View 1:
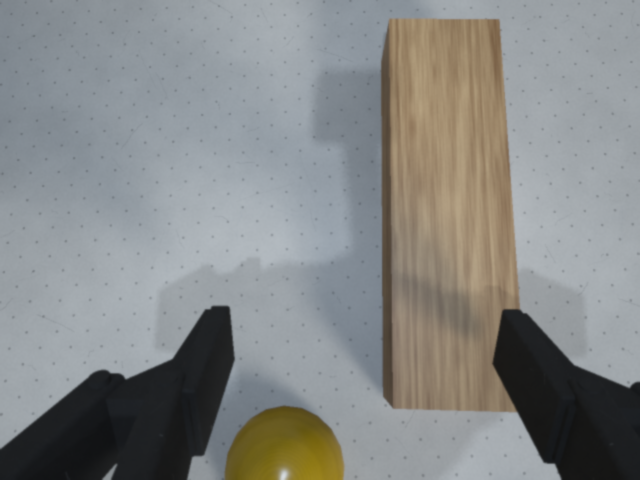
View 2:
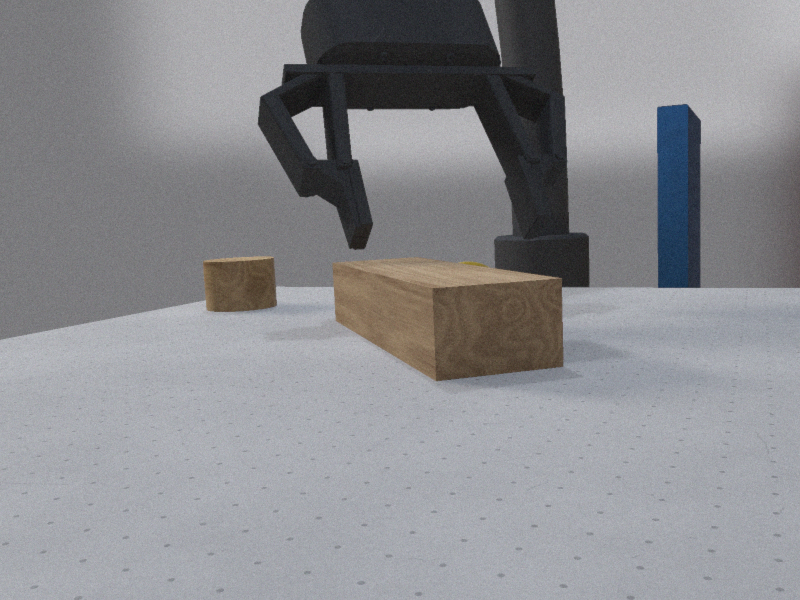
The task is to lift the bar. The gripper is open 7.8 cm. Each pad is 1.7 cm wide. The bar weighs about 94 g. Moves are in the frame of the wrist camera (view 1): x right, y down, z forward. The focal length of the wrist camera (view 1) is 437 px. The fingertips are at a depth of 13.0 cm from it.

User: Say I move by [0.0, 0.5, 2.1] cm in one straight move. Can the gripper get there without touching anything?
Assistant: No
